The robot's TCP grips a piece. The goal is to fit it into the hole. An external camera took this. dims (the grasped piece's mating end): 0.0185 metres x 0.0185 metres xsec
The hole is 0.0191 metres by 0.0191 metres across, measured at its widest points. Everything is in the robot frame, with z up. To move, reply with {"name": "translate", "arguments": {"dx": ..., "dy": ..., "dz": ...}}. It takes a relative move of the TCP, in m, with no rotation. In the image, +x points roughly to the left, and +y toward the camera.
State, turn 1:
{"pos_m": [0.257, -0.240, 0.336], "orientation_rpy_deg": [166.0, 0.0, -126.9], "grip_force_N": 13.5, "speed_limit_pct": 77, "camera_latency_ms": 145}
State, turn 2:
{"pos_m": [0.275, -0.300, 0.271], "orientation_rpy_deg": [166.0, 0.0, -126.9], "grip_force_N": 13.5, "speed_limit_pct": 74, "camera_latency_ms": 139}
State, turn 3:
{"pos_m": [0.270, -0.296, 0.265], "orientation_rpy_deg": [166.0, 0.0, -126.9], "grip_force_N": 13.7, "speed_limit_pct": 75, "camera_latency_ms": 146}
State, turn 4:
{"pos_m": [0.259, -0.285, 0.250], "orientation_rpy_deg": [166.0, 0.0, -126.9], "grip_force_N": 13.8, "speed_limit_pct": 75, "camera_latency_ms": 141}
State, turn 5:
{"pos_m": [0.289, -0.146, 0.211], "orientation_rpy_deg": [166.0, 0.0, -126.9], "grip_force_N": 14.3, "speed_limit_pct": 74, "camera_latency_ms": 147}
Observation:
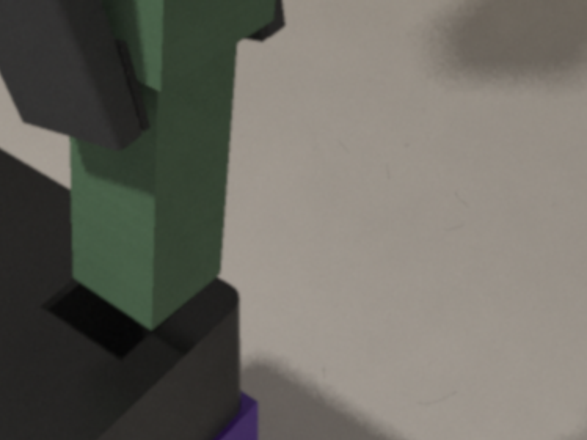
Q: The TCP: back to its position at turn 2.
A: {"name": "translate", "arguments": {"dx": -0.014, "dy": -0.154, "dz": 0.060}}
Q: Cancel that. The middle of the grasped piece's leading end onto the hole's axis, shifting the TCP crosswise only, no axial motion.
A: {"name": "translate", "arguments": {"dx": 0.007, "dy": -0.006, "dz": 0.000}}
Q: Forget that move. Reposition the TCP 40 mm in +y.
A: {"name": "translate", "arguments": {"dx": 0.000, "dy": 0.040, "dz": 0.000}}
